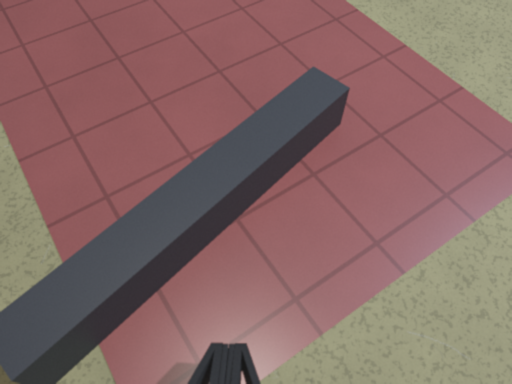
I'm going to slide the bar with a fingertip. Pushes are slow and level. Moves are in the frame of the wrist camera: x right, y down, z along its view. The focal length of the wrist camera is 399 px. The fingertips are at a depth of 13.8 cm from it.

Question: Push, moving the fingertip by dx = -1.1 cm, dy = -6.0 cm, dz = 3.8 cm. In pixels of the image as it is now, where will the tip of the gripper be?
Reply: (209, 182)

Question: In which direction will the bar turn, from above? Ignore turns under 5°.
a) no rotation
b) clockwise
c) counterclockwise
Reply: a

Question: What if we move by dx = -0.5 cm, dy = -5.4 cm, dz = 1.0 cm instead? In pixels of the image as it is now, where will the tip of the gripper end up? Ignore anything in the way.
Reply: (216, 195)
